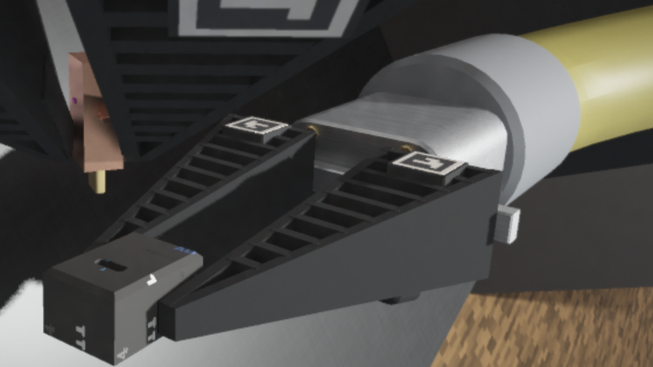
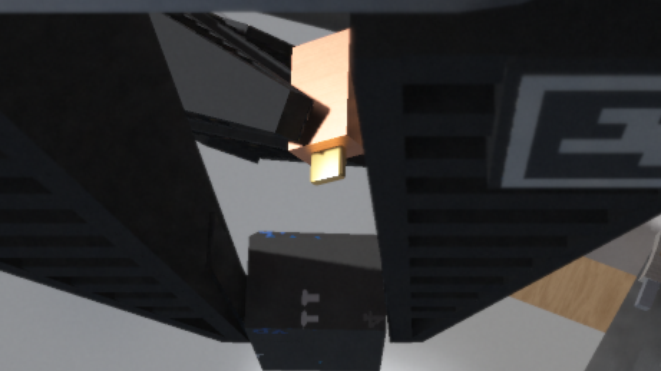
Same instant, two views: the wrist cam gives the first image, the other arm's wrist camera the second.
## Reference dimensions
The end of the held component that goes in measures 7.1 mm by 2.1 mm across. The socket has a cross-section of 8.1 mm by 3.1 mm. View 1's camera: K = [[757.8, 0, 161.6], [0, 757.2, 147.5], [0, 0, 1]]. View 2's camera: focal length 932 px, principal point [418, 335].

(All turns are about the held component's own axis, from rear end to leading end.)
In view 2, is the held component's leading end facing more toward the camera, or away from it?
Toward
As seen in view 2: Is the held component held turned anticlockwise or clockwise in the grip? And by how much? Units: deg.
Clockwise, 20°
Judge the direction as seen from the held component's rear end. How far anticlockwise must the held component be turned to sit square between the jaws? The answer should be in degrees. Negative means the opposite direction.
-20
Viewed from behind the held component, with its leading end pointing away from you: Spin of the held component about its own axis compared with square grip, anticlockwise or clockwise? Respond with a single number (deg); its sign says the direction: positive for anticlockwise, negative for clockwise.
+20
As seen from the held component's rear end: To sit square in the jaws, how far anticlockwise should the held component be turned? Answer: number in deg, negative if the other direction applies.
-20
